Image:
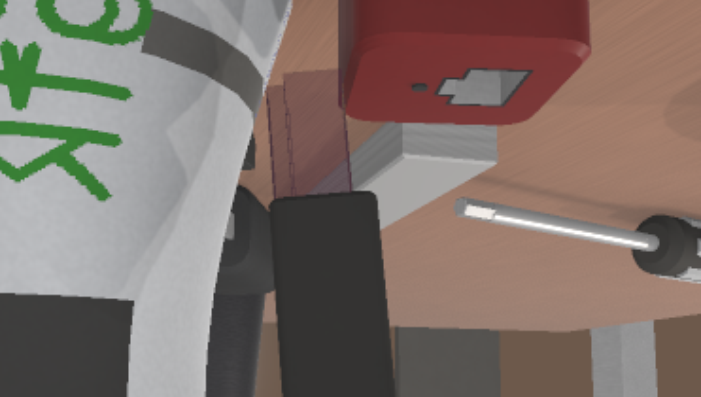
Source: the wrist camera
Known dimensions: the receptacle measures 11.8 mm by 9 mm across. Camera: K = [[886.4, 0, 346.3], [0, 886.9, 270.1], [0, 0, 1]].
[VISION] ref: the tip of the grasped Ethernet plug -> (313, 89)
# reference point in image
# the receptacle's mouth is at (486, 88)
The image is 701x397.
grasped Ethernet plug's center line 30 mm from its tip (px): (335, 343)
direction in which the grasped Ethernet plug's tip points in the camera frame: [-0.09, -0.98, 0.19]
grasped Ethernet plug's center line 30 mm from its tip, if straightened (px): (312, 345)
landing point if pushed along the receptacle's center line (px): (314, 72)
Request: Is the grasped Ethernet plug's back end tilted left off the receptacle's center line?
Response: no
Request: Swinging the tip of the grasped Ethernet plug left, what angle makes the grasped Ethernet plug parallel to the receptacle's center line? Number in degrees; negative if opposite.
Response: -5
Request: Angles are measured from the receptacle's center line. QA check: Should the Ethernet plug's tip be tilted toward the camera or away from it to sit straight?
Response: The tip should be tilted 2° toward the camera.
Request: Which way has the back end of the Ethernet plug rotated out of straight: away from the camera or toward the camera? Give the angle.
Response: Toward the camera, 2°
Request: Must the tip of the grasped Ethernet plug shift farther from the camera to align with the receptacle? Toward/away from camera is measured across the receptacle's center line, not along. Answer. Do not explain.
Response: yes
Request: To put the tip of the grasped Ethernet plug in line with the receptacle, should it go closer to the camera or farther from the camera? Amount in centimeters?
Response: farther, 0.66 cm
